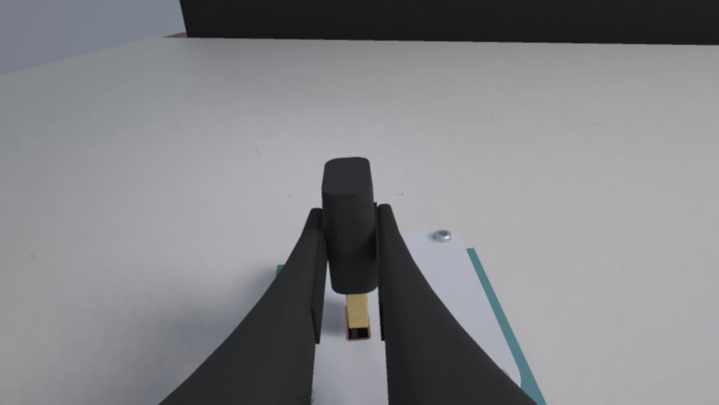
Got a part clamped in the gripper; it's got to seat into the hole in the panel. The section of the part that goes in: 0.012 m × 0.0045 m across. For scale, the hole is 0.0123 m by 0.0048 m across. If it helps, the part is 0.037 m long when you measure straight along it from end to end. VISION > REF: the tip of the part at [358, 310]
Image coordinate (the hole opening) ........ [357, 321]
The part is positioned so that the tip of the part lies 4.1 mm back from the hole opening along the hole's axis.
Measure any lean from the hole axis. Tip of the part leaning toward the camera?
No

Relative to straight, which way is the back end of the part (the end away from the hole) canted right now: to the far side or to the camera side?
Camera side

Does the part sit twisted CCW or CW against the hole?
It sits twisted 3° CW.

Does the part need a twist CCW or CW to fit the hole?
It needs a 3° twist CCW.

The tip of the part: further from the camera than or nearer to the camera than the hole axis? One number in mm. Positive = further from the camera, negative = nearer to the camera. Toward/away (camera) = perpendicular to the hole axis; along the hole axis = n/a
-1.0

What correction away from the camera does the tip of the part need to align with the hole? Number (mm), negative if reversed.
+1.0

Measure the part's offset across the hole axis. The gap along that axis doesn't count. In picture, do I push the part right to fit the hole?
No

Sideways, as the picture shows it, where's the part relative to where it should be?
Too far right
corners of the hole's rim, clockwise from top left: [346, 306], [365, 304], [368, 337], [348, 339]
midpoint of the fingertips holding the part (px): [351, 219]
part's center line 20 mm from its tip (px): [352, 241]
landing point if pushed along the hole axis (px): [360, 323]
